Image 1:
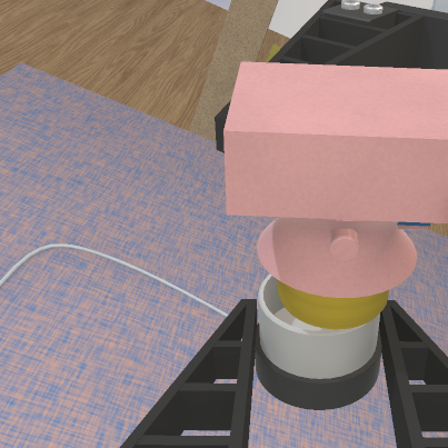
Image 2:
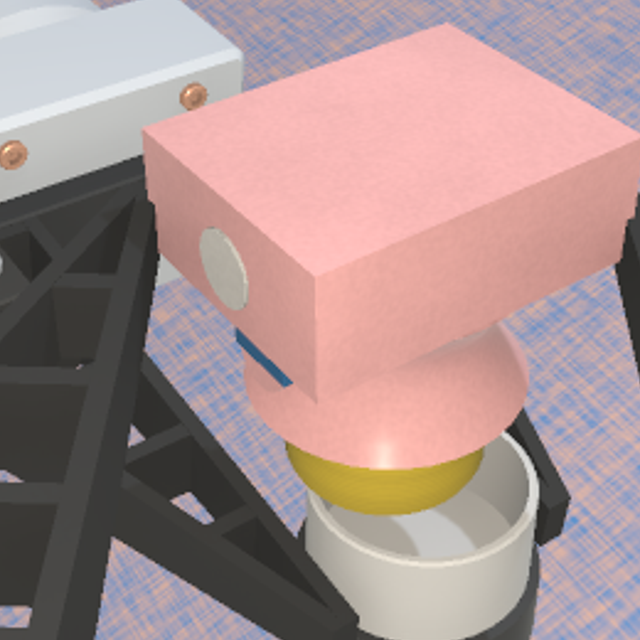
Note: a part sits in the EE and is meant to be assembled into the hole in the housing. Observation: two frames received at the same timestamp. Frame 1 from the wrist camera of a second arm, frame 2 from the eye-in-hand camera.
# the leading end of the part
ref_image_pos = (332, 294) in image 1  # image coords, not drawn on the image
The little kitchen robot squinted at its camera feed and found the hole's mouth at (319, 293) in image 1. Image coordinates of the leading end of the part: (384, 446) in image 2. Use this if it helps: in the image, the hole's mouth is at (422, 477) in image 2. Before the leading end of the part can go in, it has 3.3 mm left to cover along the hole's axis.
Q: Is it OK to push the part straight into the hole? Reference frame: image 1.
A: No. Shift the part 3 mm left and 5 mm to the far side. Then slide it straight in.
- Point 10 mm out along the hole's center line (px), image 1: (321, 260)
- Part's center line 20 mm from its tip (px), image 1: (338, 222)
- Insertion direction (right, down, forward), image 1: [0.00, 0.78, 0.63]
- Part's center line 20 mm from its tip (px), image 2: (386, 326)
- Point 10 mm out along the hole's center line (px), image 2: (426, 419)
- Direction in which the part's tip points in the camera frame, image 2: [0.02, 0.83, 0.55]
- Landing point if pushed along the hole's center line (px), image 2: (383, 464)
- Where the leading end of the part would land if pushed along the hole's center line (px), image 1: (331, 305)
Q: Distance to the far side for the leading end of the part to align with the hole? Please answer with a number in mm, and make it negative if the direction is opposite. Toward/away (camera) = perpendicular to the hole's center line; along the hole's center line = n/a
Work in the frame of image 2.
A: -2
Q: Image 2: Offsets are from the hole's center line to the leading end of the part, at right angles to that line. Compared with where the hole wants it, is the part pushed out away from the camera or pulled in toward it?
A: Pushed out
